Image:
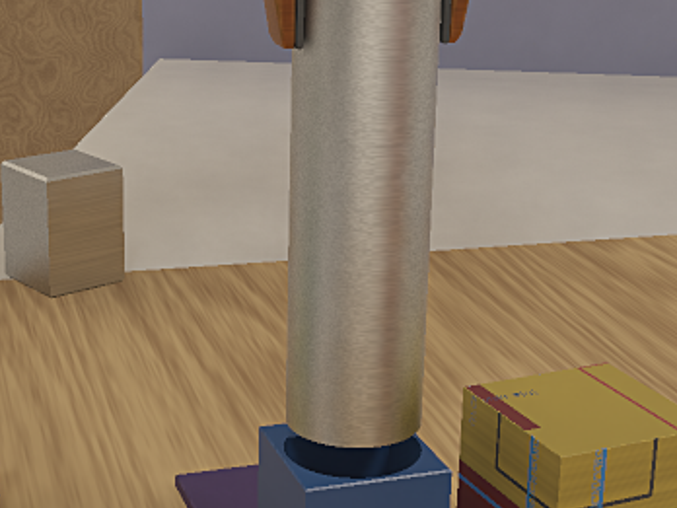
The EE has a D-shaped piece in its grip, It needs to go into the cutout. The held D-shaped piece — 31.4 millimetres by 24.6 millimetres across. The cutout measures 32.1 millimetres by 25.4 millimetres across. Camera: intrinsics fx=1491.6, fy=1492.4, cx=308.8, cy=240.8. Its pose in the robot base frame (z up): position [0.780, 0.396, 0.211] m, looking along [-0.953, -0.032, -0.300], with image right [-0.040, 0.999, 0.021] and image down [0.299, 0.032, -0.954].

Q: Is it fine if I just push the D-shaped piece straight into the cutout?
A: Yes. It's lined up and straight, so guide it straight in.
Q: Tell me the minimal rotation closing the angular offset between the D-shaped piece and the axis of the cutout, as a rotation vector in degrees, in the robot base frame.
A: [0, 0, 0]
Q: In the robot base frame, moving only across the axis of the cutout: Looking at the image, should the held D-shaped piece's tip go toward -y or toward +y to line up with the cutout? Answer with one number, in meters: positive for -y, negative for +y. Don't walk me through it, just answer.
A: 0.000
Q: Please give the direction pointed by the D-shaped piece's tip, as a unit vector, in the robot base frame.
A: [0.00, 0.00, -1.00]
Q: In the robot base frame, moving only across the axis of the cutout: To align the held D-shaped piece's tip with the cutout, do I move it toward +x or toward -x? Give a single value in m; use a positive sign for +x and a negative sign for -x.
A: 0.000
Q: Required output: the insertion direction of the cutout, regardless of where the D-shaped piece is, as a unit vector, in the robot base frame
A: [0.00, 0.00, -1.00]
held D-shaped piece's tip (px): [353, 418]
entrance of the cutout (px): [352, 447]
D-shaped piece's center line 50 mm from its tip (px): [360, 210]
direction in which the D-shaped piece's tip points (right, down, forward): [-0.02, 0.95, 0.30]
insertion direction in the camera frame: [-0.02, 0.95, 0.30]
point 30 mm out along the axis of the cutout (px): [356, 326]
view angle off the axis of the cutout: 65 degrees
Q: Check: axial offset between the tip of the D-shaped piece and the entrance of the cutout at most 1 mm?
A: no
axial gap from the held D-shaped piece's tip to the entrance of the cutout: 0.007 m
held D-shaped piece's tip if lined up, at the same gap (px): [353, 418]
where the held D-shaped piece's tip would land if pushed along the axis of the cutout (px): [352, 447]
